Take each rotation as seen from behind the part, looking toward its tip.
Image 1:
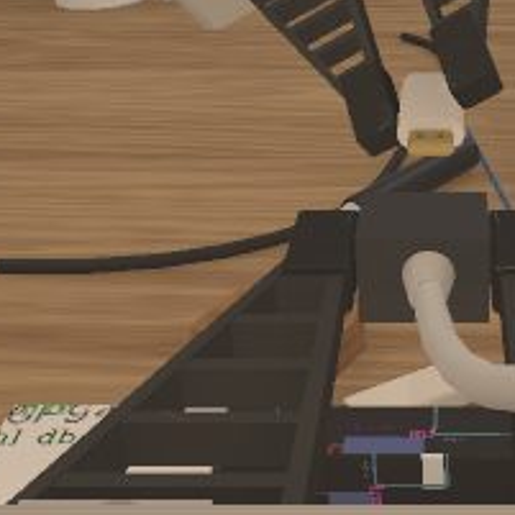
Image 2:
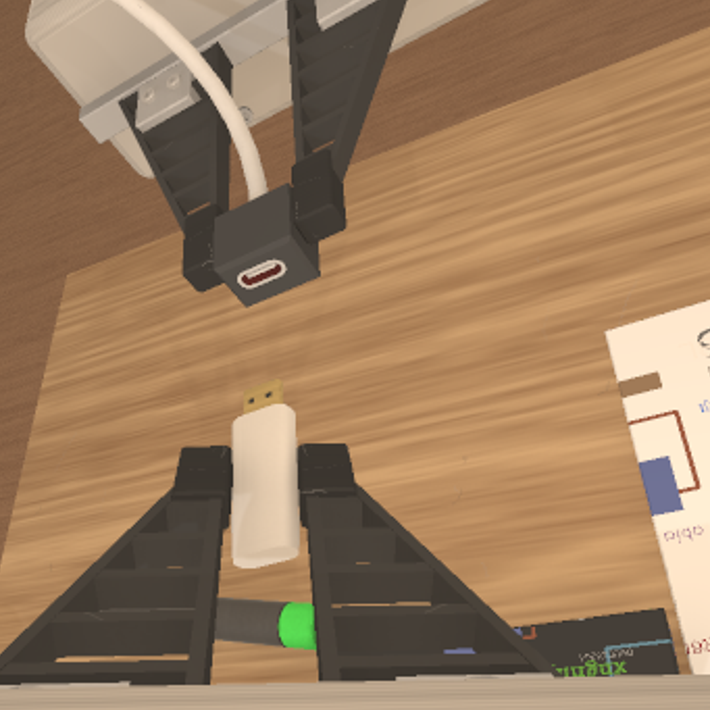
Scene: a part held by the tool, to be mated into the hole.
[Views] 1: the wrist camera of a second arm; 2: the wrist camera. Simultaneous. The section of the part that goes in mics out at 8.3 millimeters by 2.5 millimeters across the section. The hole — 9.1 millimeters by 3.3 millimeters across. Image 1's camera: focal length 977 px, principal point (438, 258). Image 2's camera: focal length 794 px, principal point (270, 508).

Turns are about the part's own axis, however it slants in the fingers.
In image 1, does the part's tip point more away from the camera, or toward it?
Toward
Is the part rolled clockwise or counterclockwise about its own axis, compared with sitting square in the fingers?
Counterclockwise
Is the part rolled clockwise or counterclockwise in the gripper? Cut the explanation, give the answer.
Counterclockwise
